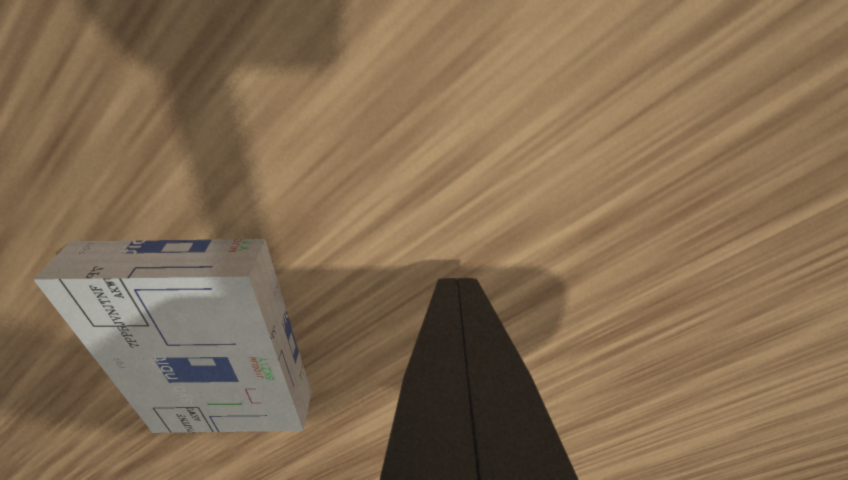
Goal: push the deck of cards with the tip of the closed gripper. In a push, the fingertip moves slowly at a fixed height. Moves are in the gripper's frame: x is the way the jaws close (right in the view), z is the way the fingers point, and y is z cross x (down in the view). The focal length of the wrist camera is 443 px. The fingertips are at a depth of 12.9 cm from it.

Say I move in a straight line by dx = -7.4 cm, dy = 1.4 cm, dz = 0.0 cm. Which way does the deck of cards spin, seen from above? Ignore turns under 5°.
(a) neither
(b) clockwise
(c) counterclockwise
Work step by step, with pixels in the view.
The push goes from (456, 283) to (216, 318).
In the view, it goes mostly left.
The center of mass is at (201, 348). Projected to the push's height, it's at (198, 355).
The push's line passes above the center of mass.
Pushing left, above the center of mass, turns it counterclockwise.
Answer: c
